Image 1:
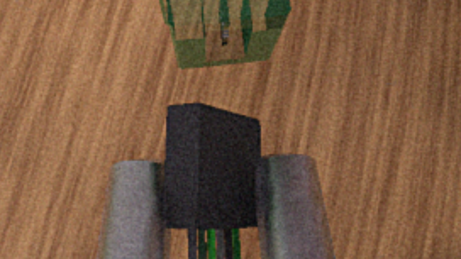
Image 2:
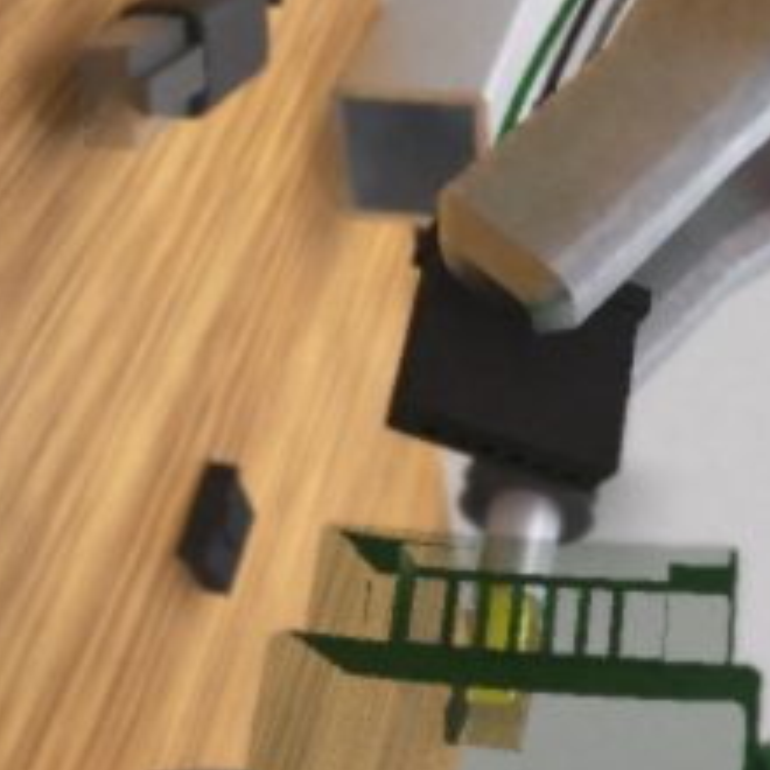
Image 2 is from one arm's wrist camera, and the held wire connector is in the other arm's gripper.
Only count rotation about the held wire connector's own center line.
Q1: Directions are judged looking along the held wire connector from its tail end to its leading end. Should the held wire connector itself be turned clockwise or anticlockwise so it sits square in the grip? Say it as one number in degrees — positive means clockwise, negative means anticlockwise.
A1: 31
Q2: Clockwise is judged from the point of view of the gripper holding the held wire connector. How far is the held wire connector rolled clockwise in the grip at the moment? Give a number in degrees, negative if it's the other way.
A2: -31
